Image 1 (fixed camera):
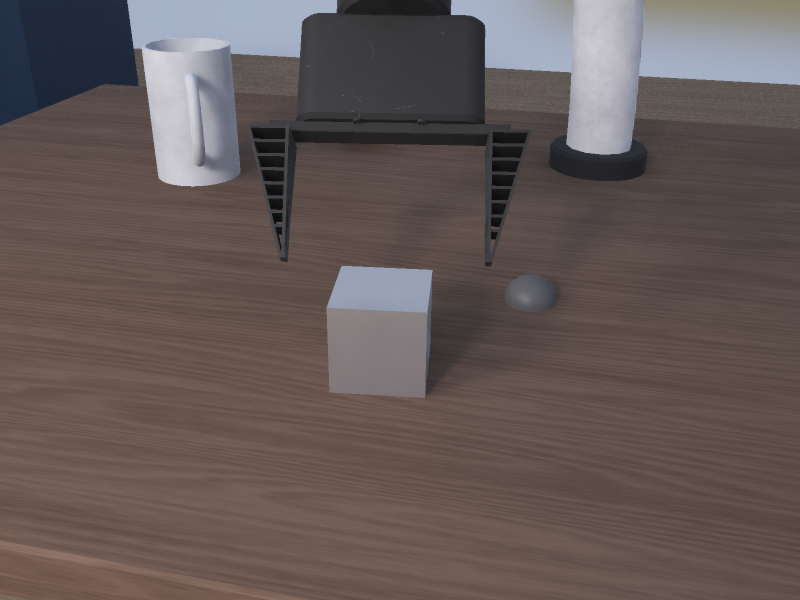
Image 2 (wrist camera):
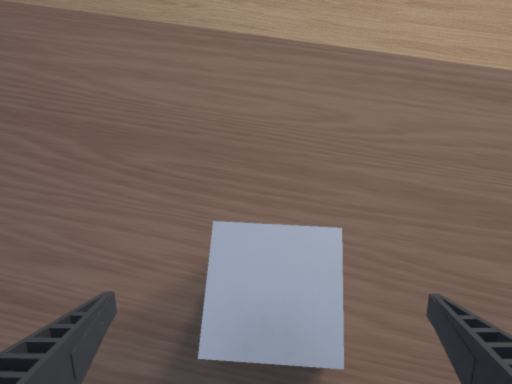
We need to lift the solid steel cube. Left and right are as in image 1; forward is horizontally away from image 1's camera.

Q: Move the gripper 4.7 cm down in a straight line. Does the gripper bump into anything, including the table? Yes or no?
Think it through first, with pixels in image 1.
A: Path of the gripper's tip: [385, 261] to [385, 340]
Height above the table: 6.2 cm to 1.5 cm
Nothing is in the way.
Answer: No
